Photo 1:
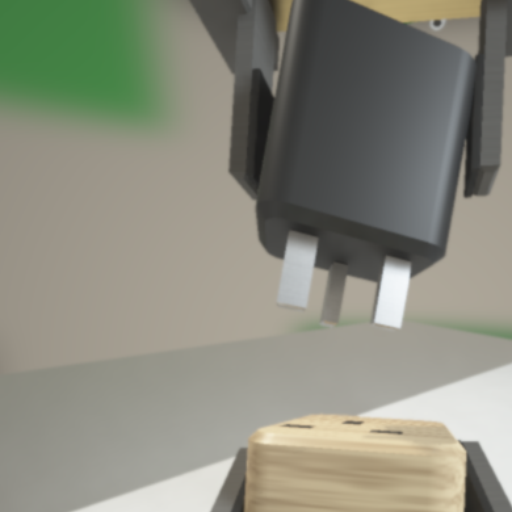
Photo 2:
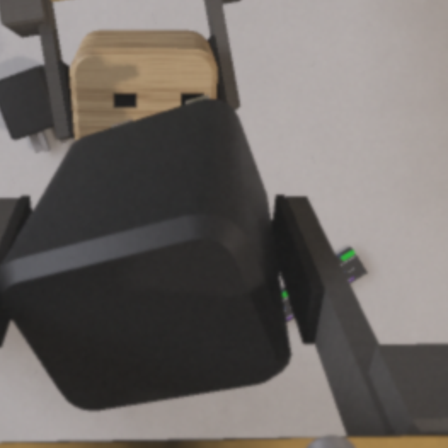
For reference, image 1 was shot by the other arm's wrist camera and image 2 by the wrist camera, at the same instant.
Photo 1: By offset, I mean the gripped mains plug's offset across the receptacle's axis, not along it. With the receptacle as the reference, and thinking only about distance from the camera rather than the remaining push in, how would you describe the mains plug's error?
Closer to the camera than the target
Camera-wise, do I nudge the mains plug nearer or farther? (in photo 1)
farther
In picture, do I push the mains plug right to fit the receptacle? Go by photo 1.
Yes
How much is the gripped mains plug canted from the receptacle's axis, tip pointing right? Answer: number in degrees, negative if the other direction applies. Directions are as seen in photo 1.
-7.0
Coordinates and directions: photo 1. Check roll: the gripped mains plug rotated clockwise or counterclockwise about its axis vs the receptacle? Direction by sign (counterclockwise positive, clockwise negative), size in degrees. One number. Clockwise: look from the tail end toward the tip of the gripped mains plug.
+22.0
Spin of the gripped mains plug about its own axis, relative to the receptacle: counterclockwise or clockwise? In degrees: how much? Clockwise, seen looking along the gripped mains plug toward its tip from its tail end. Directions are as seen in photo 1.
22.0° counterclockwise
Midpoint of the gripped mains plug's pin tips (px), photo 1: [332, 322]
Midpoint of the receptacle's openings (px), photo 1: [348, 425]
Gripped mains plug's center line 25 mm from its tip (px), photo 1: [349, 225]
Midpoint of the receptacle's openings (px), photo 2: [158, 126]
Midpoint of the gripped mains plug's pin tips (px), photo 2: [174, 144]
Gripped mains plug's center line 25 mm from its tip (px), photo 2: [165, 195]
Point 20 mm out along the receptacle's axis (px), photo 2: [159, 157]
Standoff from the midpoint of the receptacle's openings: 26.4 mm
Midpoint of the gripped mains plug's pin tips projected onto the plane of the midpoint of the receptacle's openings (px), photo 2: [171, 105]
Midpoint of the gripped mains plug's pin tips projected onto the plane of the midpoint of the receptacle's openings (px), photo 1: [327, 427]
